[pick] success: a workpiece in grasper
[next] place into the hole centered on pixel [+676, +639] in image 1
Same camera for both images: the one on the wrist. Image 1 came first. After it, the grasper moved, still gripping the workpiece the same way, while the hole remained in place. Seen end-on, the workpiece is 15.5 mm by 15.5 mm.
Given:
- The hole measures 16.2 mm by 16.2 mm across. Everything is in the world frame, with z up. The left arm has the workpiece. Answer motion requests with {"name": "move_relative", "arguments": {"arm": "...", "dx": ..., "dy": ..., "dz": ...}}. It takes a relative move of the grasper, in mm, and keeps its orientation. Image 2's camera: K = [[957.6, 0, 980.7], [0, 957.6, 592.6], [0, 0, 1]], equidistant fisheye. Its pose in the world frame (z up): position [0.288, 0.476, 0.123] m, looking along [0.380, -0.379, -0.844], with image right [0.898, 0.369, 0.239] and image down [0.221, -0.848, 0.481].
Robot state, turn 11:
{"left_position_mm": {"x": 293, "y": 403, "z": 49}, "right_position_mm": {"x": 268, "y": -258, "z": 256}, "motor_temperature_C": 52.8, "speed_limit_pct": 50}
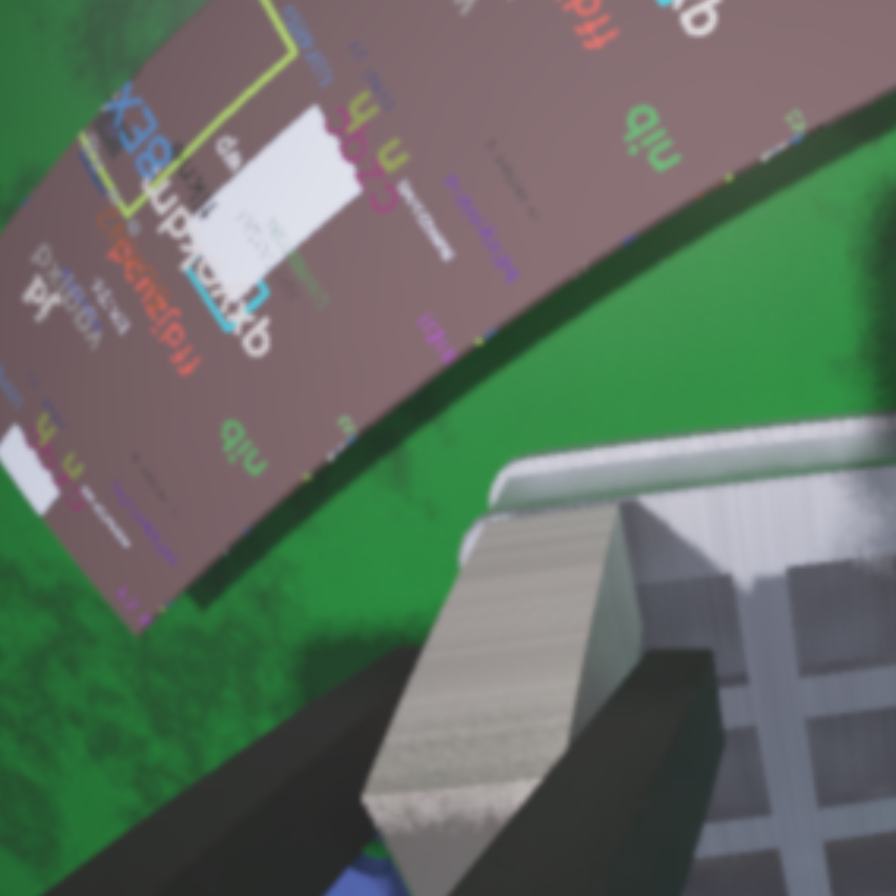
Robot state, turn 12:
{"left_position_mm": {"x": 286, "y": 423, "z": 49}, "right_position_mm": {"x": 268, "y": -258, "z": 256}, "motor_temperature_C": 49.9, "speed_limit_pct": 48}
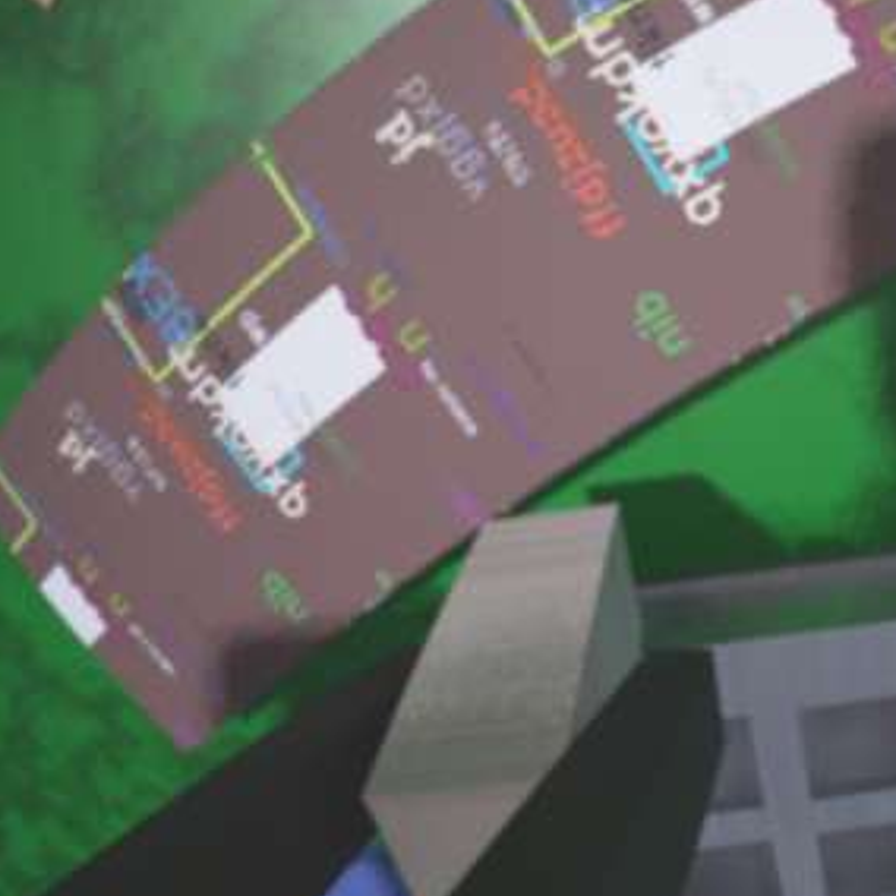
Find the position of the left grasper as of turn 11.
{"x": 293, "y": 403, "z": 49}
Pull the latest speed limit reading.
48%
